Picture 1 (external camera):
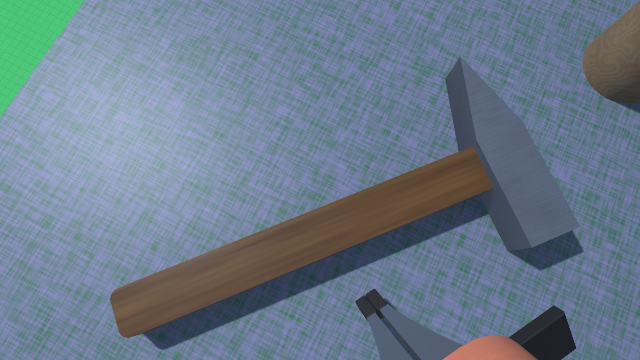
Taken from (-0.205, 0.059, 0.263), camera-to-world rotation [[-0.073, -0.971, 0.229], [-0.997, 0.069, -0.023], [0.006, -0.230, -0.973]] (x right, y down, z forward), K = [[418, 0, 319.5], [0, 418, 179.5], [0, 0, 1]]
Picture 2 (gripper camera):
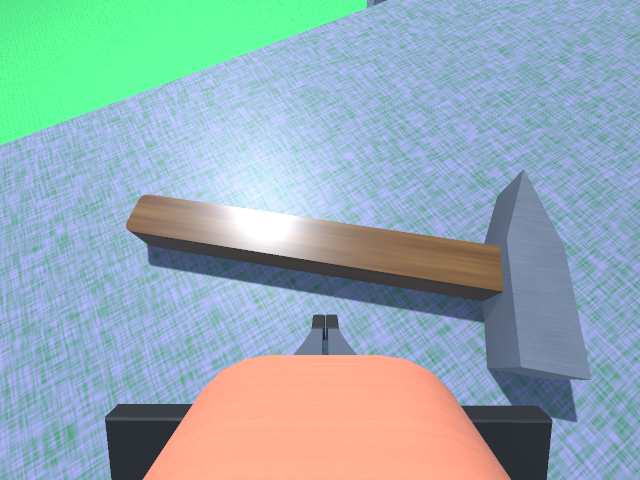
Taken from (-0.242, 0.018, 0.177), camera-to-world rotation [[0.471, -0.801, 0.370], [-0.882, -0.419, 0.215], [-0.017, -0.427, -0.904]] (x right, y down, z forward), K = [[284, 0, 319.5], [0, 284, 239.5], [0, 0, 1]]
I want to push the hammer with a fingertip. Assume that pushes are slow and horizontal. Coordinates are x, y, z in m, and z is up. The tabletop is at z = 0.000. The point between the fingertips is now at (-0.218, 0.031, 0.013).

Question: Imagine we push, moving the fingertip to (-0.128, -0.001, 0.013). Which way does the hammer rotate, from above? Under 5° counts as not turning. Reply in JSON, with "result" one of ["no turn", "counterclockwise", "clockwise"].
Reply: {"result": "clockwise"}

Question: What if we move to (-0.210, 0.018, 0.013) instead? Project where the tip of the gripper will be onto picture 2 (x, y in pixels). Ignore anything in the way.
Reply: (352, 319)

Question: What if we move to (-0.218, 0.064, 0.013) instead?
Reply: (275, 293)

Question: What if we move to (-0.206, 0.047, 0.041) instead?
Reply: (308, 274)

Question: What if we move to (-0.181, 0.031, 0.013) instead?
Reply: (353, 266)
